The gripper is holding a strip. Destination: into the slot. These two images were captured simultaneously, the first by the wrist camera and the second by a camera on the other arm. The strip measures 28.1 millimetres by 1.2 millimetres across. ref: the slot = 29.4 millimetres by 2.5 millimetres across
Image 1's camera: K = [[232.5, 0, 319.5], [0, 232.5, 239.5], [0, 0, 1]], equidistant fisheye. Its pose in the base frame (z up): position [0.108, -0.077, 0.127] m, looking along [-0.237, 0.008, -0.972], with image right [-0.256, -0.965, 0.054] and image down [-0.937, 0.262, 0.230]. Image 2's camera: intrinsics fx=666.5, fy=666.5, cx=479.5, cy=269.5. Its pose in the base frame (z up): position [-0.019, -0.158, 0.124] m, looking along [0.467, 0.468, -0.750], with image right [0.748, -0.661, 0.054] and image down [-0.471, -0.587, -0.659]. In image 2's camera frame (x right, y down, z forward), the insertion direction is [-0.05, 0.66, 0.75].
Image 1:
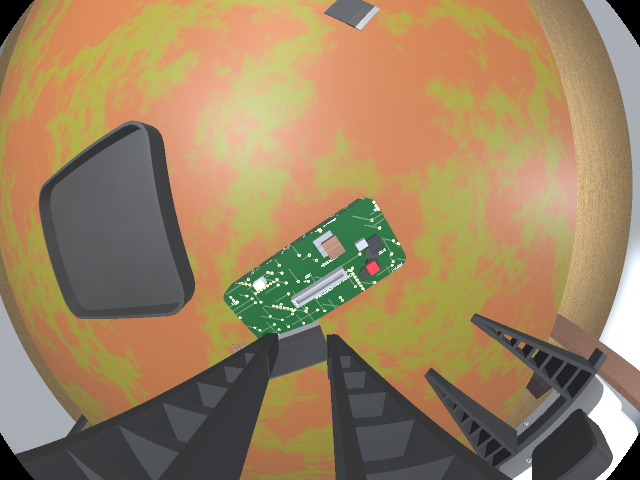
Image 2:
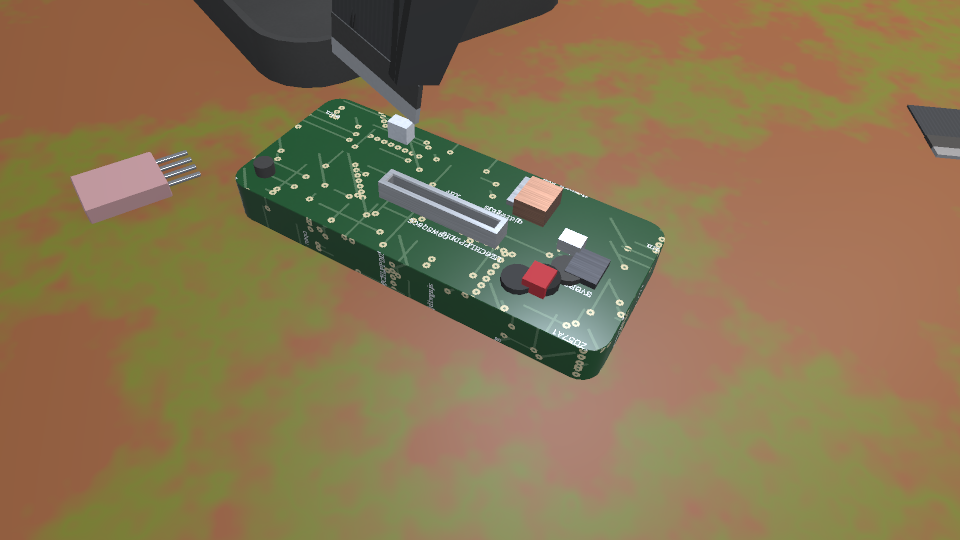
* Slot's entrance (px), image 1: [319, 289]
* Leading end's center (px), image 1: [289, 332]
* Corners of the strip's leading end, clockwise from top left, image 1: [260, 340], [318, 320], [318, 322], [261, 342]
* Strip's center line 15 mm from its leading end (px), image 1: [292, 351]
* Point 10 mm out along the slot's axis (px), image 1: [320, 298]
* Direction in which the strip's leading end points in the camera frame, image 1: [-0.19, -0.17, 0.97]
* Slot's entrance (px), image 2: [441, 200]
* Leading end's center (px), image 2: [374, 86]
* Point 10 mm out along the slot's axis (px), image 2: [442, 167]
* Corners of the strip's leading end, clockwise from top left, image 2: [332, 51], [336, 50], [418, 122], [414, 124]
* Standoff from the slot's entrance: 24.4 mm
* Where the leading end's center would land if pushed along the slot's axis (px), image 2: [380, 172]
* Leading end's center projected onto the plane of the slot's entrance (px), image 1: [292, 305]
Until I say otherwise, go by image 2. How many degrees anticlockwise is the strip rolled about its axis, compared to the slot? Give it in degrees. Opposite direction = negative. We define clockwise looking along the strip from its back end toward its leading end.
-16
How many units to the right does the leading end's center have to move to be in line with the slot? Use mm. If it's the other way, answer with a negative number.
14.4
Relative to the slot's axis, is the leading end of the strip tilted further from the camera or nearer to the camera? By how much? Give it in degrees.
6° further
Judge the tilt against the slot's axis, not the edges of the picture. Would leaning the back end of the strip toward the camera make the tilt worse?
Yes
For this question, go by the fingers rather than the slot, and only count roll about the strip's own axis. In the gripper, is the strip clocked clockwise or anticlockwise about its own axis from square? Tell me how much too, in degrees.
19° anticlockwise
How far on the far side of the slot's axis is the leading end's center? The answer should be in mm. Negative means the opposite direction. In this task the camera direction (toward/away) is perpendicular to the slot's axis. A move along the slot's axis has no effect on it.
10.1
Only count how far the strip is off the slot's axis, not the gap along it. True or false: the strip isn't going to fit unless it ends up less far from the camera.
True
